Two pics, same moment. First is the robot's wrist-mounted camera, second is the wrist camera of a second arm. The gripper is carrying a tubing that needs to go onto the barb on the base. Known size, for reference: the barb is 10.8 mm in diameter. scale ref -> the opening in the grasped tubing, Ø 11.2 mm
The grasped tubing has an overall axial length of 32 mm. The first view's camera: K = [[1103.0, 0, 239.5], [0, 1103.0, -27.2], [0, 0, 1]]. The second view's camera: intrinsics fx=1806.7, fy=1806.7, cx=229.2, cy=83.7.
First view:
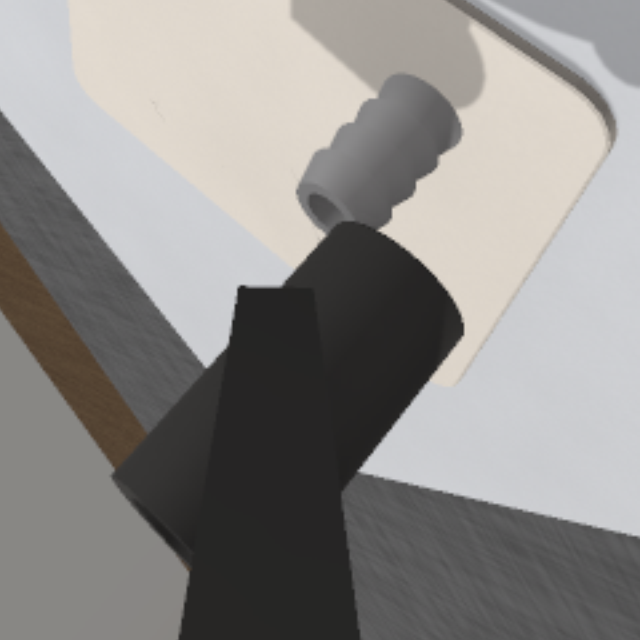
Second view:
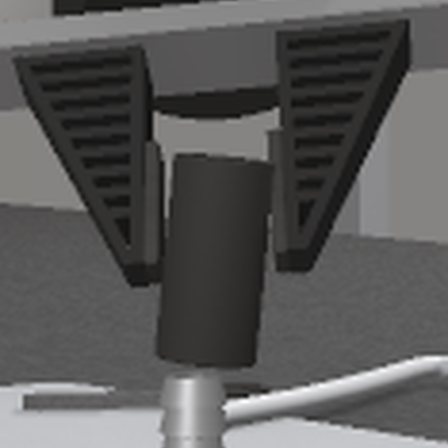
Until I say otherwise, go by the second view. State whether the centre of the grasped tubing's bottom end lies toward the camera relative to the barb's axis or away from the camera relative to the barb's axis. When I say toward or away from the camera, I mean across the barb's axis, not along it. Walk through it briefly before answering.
The second view: leading end at [205, 359], barb at [193, 376]
The first view: leading end at [398, 279], barb at [327, 213]
Let g be the gap along the axis, d the offset away from the second view's camera, and s the offset to the right in the second view
s ≈ 1.8 mm
In the second view it looks 2.6 mm out along the axis: 0.99 g + 0.13 d = 2.6
In the first view it looks 9.6 mm across the axis (right is positive): 0.88 d + 0.48 s = 9.6
Solving: g = 1.3 mm, d = 9.9 mm
Final answer: away
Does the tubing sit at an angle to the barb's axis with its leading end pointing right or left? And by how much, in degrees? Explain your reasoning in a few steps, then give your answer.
Leading end at [205, 359]
30 mm back along its center line: [223, 173]
If it were straight, that would be at [205, 171]
The difference has a component of 17.4 px right
At about 6.24 px/mm, that's 17.4 / 6.24 = 2.8 mm
Its back end leans asin(2.8 / 30) = 5° that way, so its leading end points left
Final answer: left, 5 degrees
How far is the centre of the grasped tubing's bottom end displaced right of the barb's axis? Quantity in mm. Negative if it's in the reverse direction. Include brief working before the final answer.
Leading end at [205, 359], barb at [193, 376]
Gap along the axis ≈ 1.4 mm
Pushed straight on, it lands at [205, 368]
Its miss has a component of 11.7 px right
Scale that way ≈ 6.36 px/mm
Offset = 11.7 / 6.36 = 1.8 mm
Final answer: +1.8
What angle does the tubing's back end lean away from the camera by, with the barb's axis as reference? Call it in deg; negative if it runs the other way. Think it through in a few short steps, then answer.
If it were straight, the tubing would be seen about 83° from end-on
It's seen about 81° from end-on
Its back end leans 83 - 81 = 2° toward the camera, so its leading end points away from the camera
Final answer: -2
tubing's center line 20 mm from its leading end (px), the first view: [268, 435]
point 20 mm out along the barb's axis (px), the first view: [200, 350]
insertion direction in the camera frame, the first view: [0.66, -0.55, 0.51]
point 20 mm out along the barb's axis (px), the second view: [193, 246]
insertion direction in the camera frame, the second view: [0.00, 1.00, -0.03]
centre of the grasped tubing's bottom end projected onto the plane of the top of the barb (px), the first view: [405, 270]
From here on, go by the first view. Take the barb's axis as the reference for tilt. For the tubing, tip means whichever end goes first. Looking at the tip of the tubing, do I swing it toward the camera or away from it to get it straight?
Away
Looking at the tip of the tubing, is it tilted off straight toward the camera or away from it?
Toward
